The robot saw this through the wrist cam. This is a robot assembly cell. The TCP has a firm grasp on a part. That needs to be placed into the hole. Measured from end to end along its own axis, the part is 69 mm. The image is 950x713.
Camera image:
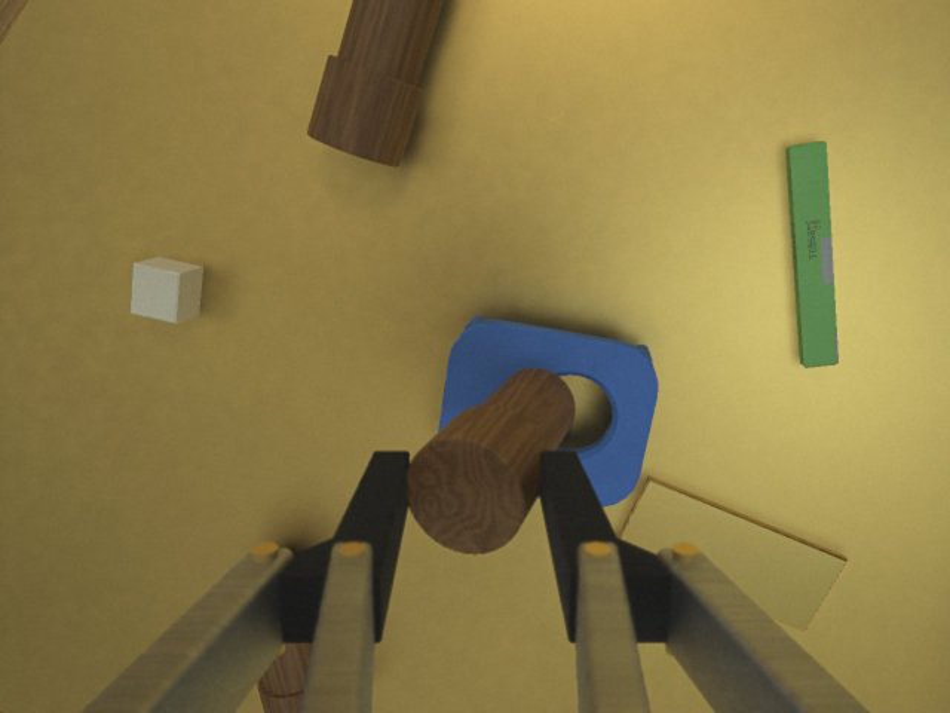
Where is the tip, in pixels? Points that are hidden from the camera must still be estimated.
(538, 403)
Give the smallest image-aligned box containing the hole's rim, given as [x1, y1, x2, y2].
[528, 376, 612, 455]
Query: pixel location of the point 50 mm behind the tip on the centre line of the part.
(488, 465)
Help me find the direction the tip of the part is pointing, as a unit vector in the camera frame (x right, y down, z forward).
[0.33, -0.26, 0.91]
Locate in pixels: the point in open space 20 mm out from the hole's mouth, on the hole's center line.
(568, 439)
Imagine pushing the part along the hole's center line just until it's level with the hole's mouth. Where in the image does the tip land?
(538, 400)
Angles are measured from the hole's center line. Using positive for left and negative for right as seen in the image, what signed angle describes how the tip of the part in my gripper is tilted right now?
-11°
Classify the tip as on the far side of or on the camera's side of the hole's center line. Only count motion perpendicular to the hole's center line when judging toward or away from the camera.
Camera's side
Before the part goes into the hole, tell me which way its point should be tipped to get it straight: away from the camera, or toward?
Away
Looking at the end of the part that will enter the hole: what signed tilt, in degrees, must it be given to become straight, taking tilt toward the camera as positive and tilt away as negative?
-2°
